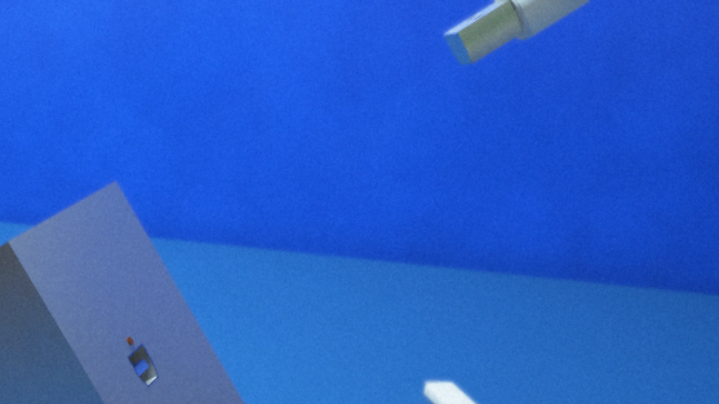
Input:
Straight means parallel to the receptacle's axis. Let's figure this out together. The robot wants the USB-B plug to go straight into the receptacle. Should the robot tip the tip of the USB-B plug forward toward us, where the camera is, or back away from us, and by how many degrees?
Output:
Back away from us, 26 degrees.
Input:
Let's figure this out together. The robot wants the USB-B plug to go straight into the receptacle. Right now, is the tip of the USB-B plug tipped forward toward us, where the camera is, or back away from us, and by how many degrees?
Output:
Forward toward us, 26 degrees.
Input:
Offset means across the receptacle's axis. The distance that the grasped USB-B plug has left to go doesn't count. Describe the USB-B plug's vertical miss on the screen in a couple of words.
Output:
Too far up
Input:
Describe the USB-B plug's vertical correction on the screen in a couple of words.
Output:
Move it down
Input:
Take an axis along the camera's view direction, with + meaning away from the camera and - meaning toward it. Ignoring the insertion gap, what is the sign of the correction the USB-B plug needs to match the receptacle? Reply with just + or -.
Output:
-
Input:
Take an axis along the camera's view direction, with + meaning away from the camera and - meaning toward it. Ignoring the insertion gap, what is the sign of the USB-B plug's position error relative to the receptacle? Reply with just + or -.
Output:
+
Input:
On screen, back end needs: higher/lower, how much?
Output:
Lower, 4°
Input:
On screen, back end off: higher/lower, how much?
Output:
Higher, 4°
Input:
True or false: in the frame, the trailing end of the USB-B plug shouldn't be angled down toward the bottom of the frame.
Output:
False
